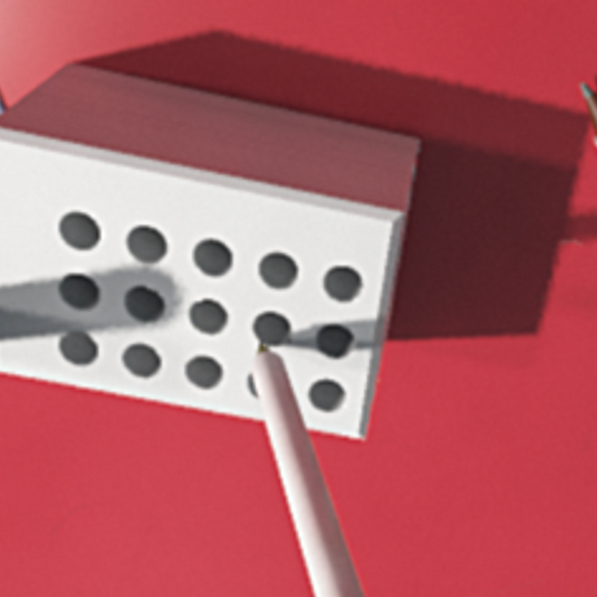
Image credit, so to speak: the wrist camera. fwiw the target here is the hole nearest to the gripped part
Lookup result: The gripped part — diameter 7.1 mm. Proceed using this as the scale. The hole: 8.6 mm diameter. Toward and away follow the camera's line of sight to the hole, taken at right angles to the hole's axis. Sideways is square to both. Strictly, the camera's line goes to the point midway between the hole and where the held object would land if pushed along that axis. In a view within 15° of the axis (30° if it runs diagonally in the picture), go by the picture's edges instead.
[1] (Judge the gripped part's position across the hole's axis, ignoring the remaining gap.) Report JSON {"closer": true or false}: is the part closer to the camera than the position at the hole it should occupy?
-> {"closer": false}
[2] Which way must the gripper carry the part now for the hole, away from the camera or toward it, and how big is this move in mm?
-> Toward the camera, 4.1 mm.
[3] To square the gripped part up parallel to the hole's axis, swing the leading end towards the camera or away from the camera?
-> Towards
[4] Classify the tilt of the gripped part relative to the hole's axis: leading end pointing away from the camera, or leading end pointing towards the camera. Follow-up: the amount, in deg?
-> 8.5 deg away
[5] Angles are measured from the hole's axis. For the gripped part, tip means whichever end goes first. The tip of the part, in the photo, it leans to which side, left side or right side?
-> left
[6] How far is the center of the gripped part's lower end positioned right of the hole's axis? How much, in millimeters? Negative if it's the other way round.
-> -1.3
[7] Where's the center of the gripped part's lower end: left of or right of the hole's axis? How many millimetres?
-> 1.3 mm left
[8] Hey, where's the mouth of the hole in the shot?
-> x=272, y=329
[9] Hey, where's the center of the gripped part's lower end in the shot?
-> x=260, y=343
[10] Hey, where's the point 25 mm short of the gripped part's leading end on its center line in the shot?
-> x=276, y=392
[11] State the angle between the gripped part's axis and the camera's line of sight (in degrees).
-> 24.7
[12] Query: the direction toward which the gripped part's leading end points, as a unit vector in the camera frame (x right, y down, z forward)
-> [-0.30, -0.53, 0.80]
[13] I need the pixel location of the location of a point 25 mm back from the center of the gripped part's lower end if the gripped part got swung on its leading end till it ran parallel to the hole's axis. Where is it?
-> x=238, y=396
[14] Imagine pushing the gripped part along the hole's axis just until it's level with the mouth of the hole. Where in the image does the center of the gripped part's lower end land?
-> x=260, y=342
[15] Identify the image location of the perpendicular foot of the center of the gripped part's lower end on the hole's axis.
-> x=272, y=330
